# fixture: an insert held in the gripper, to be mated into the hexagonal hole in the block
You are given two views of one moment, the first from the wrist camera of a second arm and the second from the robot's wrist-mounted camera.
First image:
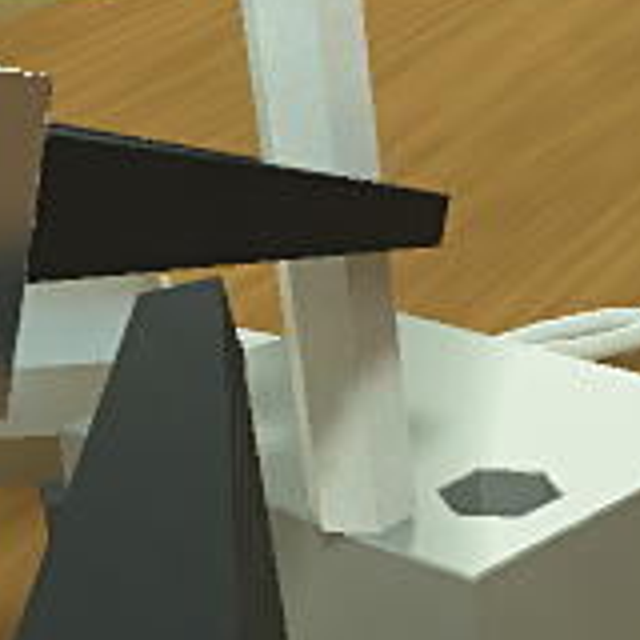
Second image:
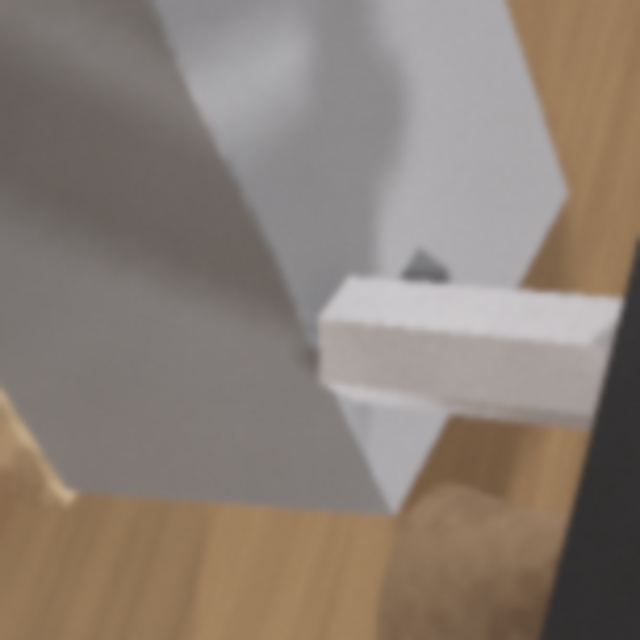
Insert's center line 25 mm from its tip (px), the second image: (587, 363)
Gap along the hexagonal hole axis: 0.6 mm
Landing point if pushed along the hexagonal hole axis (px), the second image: (346, 339)
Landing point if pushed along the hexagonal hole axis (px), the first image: (363, 514)
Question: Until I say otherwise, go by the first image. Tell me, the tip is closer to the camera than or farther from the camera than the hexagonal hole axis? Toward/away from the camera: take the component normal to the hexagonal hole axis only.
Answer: Closer
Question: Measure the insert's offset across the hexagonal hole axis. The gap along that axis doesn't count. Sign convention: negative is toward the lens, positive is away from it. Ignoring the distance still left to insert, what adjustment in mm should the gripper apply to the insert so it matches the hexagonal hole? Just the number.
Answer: 3.6
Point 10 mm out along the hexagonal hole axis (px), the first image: (495, 407)
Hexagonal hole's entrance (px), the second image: (426, 313)
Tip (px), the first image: (362, 509)
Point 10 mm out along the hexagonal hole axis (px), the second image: (512, 314)
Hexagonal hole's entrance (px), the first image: (499, 492)
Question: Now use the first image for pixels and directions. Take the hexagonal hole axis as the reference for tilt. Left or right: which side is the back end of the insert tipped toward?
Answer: Left
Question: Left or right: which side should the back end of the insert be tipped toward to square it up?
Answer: Right
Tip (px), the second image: (352, 339)
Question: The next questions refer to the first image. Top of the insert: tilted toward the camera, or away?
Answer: Toward
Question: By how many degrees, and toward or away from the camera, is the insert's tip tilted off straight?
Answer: 4 degrees, away from the camera.
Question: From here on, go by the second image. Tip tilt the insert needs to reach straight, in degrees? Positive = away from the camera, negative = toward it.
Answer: -2°
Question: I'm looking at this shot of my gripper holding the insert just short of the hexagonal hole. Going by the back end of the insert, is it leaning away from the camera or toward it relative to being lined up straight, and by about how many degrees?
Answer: Toward the camera, 2°
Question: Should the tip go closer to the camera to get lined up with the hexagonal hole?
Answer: No
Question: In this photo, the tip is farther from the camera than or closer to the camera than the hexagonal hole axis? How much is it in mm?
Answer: Closer, 15.0 mm
